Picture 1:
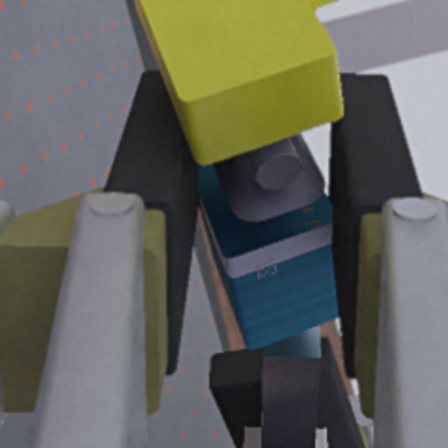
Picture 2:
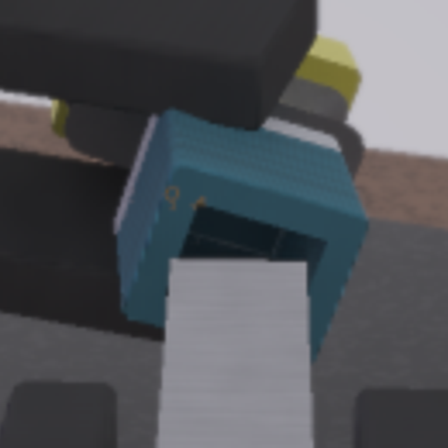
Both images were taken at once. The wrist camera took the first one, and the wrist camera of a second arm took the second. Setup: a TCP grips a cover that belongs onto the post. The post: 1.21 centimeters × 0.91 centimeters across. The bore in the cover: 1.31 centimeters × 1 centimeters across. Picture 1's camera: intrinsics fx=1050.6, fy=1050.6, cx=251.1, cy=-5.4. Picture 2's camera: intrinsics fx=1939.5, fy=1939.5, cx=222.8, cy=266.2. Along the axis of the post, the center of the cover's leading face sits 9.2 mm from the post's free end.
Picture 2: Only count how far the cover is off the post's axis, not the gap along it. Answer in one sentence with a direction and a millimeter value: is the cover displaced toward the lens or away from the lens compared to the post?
It is displaced 2.2 mm away from the lens.
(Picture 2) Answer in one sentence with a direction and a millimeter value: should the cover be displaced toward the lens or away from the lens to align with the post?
It should be displaced 2.2 mm toward the lens.
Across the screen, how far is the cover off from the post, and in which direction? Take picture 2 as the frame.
0.7 mm to the right
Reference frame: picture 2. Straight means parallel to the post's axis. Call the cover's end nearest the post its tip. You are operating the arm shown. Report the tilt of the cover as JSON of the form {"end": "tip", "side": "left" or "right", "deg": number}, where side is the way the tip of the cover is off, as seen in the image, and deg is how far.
{"end": "tip", "side": "right", "deg": 6}
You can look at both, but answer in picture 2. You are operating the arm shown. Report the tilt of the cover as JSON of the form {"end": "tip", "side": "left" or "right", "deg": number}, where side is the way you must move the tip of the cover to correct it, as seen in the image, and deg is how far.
{"end": "tip", "side": "left", "deg": 6}
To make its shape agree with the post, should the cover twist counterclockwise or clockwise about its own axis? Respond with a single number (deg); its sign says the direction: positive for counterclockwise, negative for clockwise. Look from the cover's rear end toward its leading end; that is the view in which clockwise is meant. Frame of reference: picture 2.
-19
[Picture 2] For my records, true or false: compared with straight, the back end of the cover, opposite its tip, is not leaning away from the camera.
False
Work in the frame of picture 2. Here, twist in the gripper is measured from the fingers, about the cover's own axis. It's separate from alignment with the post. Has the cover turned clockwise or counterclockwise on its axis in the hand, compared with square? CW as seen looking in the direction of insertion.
counterclockwise
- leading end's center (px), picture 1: [279, 282]
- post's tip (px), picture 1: [291, 325]
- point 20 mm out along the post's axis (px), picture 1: [294, 237]
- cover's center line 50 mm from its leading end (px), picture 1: [229, 45]
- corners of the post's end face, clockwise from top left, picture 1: [263, 295], [318, 296], [320, 357], [262, 356]
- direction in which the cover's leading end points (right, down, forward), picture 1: [0.14, 0.77, 0.62]
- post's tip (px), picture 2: [237, 302]
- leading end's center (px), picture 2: [245, 268]
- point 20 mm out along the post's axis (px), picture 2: [239, 192]
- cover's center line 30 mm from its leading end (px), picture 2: [219, 157]
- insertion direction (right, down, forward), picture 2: [-0.02, 0.53, -0.84]
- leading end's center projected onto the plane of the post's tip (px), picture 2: [245, 322]
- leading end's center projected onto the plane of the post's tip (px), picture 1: [278, 321]
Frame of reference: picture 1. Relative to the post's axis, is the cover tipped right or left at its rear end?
left
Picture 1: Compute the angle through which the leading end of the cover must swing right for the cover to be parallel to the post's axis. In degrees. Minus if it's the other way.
-8
